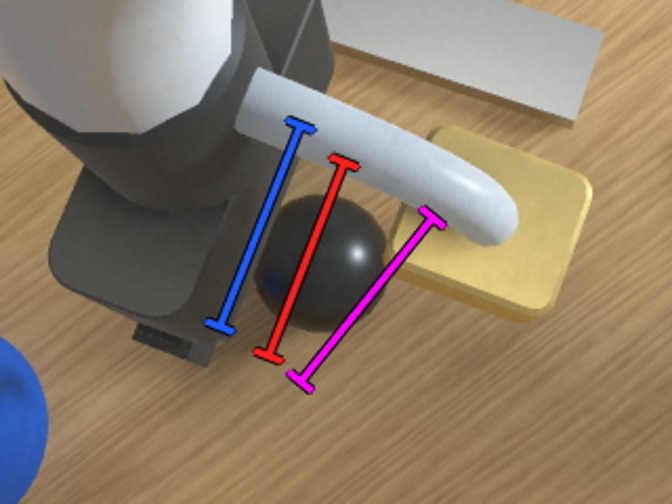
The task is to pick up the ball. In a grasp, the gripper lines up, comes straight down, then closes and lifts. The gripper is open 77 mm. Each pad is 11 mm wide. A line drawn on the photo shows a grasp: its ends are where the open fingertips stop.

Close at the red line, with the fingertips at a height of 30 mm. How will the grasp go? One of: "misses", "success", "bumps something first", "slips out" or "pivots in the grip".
success
